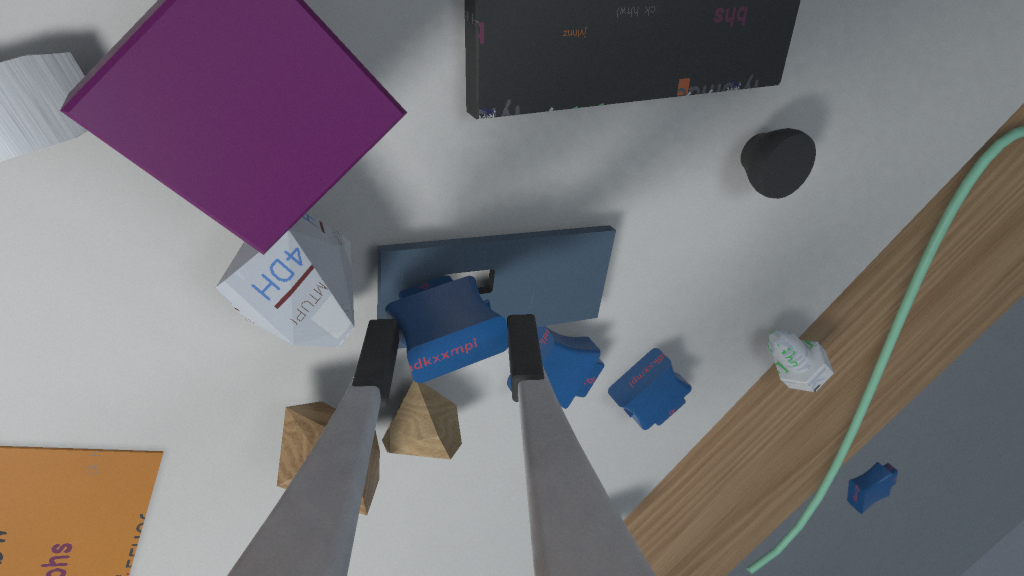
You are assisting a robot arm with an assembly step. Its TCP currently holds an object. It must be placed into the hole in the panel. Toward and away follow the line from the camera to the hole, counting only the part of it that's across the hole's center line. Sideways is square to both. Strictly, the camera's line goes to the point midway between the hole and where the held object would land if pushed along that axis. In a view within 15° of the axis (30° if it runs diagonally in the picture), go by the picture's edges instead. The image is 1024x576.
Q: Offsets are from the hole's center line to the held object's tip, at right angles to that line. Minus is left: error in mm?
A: -12.6 mm
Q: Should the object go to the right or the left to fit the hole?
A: It should go to the right.
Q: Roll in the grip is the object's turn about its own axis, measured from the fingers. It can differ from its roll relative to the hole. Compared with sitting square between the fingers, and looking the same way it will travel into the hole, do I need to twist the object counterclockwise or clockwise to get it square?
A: clockwise
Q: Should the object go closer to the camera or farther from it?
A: Farther
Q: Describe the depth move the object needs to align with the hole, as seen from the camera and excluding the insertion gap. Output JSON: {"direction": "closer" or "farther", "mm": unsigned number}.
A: {"direction": "farther", "mm": 8.1}
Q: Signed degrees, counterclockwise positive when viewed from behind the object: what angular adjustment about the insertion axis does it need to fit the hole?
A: -14
